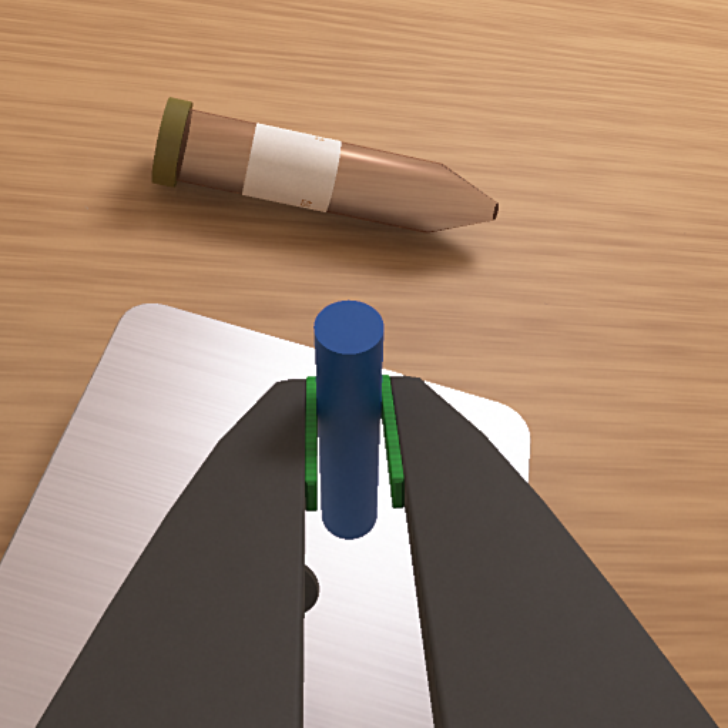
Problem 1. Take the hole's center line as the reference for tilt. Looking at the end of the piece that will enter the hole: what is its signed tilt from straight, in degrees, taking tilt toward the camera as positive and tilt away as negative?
-6°
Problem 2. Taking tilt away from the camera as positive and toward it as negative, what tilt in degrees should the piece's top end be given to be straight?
+6°
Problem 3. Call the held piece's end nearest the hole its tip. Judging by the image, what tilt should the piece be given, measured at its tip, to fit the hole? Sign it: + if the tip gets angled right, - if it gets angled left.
-12°
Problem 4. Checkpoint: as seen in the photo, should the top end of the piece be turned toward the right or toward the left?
right
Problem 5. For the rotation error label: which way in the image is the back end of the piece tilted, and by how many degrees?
Left, 12°
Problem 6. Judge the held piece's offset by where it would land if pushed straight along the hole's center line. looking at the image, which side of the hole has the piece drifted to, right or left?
right
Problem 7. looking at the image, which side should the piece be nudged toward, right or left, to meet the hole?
left
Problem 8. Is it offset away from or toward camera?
Toward
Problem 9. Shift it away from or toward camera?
Away
